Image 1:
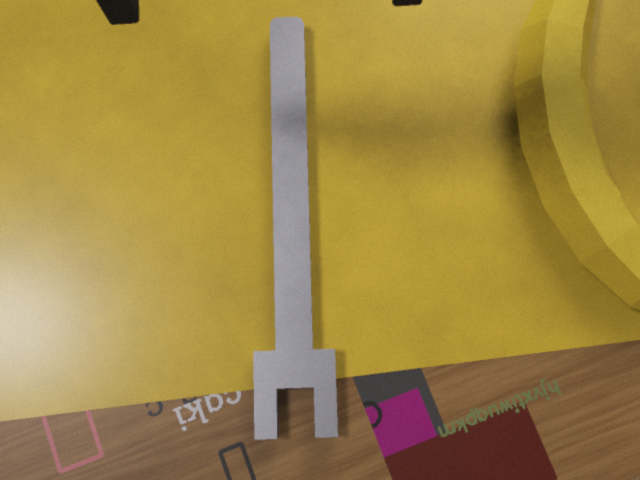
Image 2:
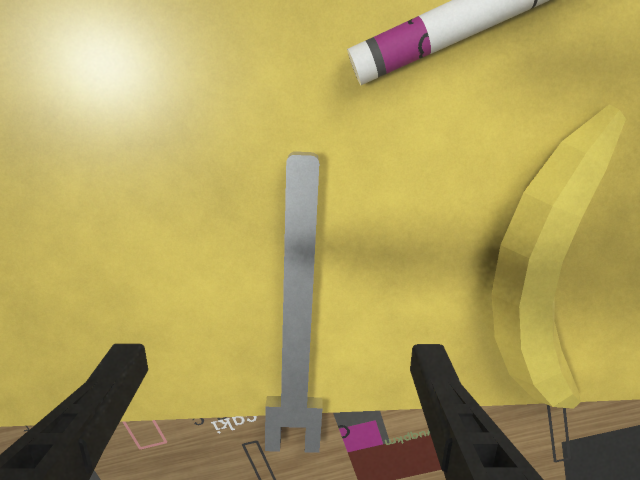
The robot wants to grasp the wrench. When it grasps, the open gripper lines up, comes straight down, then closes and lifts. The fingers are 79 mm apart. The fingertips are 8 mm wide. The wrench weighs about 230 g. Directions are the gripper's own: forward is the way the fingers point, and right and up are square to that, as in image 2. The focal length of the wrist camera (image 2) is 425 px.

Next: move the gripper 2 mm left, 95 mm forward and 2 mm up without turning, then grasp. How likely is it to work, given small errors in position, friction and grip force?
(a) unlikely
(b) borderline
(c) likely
b

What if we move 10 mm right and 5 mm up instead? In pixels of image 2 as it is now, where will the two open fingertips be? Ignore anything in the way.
(178, 343) and (445, 344)
